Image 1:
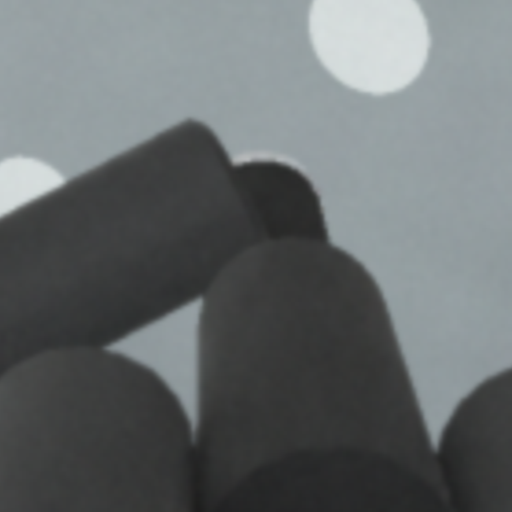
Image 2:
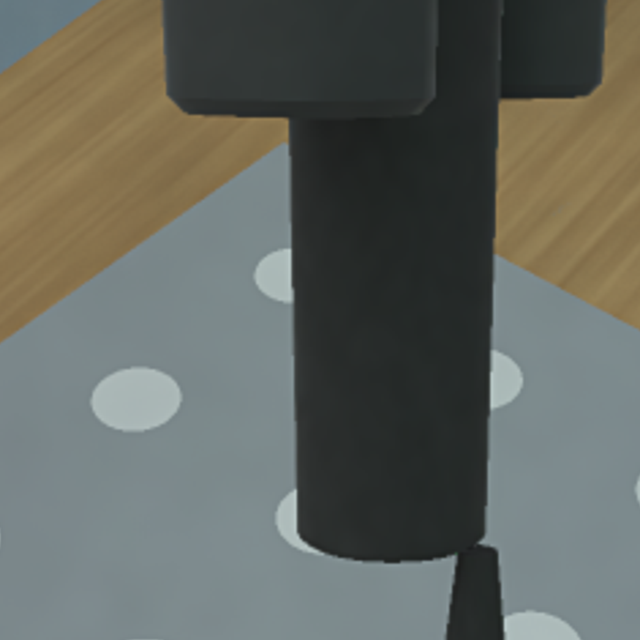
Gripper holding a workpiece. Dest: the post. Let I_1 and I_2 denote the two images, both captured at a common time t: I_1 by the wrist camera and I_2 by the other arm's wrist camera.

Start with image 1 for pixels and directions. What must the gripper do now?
Move the workpiece 0.13 cm left and 0.65 cm farther from the camera. Then slide it straight on.
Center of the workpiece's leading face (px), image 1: (293, 329)
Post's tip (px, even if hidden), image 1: (287, 421)
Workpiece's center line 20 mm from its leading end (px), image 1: (307, 420)
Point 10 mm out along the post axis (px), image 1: (293, 469)
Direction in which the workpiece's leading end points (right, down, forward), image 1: [-0.01, -0.22, 0.97]
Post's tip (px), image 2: (477, 550)
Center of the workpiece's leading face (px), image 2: (391, 533)
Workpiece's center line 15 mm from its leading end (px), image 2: (392, 313)
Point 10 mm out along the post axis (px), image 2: (481, 403)
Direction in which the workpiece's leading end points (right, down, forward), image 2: [0.00, 0.92, 0.40]
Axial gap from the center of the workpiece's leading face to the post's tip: 0.01 cm
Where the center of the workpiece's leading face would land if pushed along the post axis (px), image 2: (391, 535)
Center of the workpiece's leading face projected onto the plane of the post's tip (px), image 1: (293, 328)
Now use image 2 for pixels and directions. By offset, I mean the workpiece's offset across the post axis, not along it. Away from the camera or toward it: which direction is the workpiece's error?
Away from the camera.
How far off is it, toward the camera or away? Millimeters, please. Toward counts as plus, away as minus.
-3.0 mm
